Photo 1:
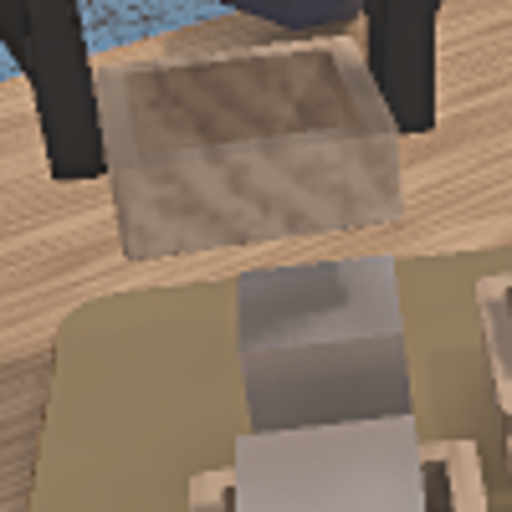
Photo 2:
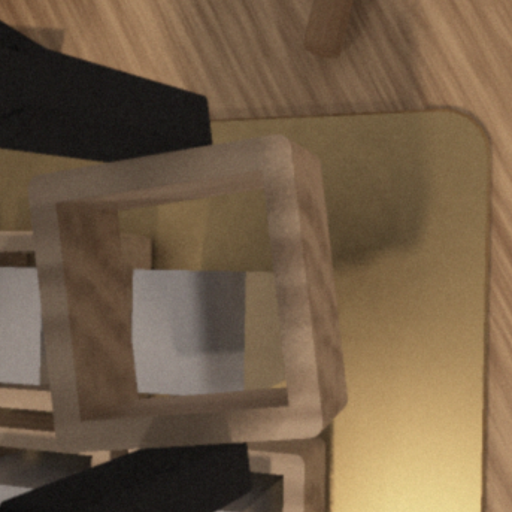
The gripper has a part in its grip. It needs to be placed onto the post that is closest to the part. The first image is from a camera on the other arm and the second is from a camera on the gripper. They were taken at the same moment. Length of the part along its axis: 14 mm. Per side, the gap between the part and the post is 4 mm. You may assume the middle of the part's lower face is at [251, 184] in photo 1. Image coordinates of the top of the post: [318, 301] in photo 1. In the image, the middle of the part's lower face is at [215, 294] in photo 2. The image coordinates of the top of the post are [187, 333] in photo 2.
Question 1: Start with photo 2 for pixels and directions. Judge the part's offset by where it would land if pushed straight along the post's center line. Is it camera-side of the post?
Yes.
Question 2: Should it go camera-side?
No.
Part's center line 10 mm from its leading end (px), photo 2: [183, 298]
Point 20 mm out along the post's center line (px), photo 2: [120, 344]
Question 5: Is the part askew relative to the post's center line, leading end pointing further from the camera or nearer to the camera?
Further
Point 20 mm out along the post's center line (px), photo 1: [301, 186]
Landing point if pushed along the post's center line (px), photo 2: [252, 292]
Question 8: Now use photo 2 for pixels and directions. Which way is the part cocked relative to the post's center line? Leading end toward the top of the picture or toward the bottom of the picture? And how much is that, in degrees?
Up, 2 degrees
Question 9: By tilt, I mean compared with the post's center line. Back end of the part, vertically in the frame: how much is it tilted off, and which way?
2°, down
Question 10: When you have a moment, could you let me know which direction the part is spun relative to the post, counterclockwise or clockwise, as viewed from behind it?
Counterclockwise
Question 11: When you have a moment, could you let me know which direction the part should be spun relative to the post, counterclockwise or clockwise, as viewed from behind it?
Clockwise
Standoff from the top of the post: 14.4 mm
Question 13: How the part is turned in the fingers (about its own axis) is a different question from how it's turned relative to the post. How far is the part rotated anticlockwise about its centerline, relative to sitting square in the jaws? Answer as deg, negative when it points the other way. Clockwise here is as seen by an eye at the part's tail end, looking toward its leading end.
0
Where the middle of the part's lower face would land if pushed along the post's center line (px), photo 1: [264, 264]
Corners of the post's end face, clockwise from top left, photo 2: [133, 269], [246, 271], [243, 399], [130, 391]
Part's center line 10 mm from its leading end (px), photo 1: [243, 124]
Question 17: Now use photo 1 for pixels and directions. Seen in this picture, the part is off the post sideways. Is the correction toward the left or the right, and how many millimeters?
Toward the right, 7.3 mm
